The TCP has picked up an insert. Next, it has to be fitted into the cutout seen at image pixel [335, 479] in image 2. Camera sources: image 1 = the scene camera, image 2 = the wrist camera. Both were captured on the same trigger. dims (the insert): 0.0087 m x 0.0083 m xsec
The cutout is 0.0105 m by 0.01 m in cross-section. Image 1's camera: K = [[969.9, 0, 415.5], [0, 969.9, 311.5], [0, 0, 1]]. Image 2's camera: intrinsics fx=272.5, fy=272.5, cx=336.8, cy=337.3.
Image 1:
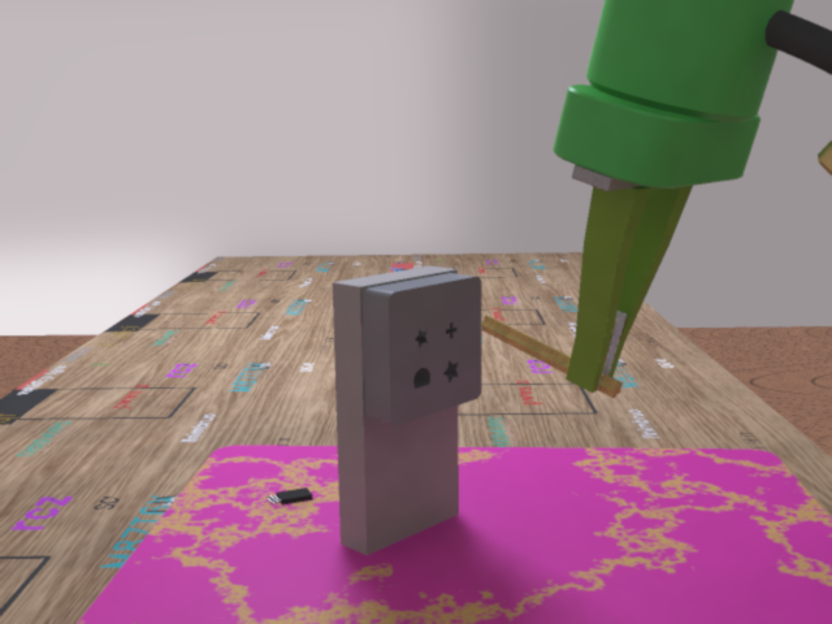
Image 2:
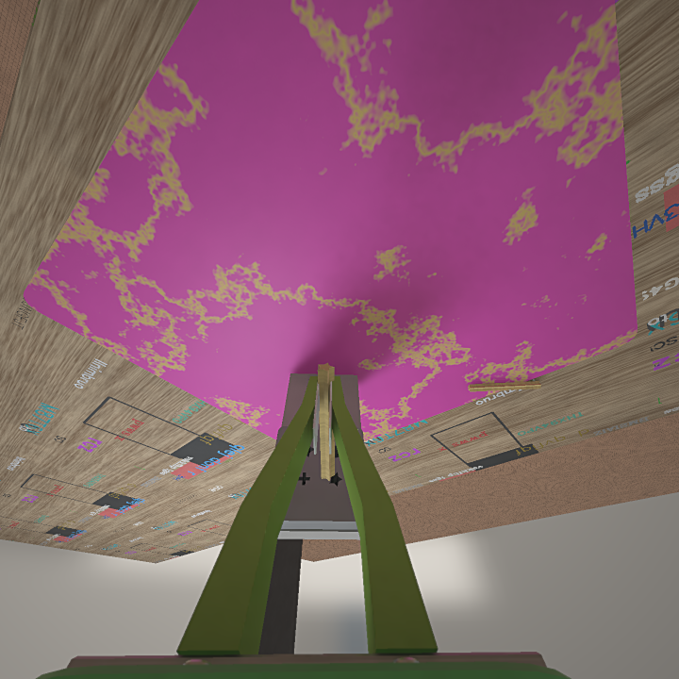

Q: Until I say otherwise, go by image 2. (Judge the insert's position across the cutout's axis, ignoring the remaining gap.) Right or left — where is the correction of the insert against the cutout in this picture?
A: Right
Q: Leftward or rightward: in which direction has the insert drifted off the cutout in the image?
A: Leftward
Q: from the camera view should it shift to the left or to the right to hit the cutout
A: to the right
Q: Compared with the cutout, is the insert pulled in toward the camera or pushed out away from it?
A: Pulled in
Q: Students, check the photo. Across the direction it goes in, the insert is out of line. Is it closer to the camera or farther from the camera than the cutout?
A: Closer
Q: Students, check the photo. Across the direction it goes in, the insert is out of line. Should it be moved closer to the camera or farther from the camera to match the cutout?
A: Farther
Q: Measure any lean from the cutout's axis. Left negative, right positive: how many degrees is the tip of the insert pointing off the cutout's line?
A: 3°
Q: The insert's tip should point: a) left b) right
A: a
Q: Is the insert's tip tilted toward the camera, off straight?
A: Yes.
